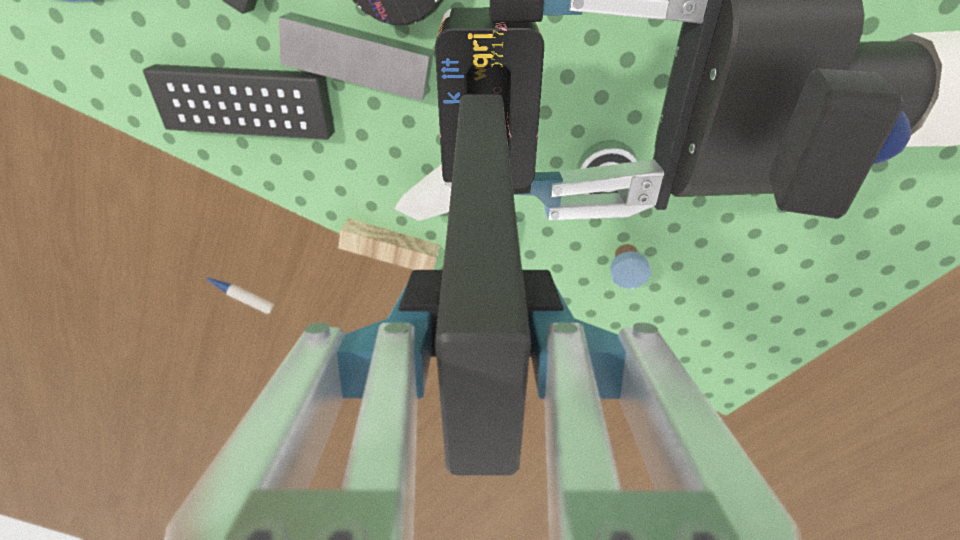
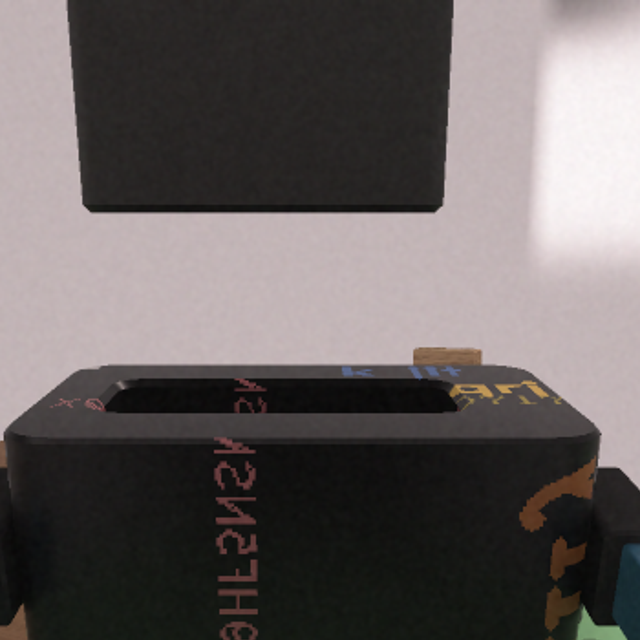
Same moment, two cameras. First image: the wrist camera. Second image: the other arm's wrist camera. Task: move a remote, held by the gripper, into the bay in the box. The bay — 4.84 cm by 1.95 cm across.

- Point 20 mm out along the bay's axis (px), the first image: (488, 140)
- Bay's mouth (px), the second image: (281, 394)
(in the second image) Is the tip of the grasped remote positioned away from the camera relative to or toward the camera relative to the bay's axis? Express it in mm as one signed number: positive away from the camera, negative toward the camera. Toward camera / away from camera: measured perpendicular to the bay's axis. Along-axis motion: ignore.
3.2
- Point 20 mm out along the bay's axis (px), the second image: (280, 245)
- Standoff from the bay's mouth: 24.2 mm
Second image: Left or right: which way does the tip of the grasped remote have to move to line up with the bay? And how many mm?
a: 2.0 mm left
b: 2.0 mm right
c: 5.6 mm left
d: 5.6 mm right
b
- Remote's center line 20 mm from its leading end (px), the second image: (263, 45)
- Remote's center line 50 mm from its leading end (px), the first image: (481, 210)
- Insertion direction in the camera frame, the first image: [0.01, -0.61, 0.79]
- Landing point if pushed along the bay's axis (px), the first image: (481, 127)
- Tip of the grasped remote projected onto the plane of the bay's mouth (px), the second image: (267, 389)
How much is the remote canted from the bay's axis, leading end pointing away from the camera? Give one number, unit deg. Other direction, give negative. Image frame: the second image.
0
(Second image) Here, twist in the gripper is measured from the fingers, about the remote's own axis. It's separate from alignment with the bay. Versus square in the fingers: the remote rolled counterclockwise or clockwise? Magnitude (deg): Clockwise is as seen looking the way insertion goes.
0°
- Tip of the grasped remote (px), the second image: (265, 211)
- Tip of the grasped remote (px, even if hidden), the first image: (481, 149)
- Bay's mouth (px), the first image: (488, 123)
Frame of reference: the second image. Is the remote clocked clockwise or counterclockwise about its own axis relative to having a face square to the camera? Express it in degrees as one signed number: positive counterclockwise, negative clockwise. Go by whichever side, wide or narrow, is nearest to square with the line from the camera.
-2
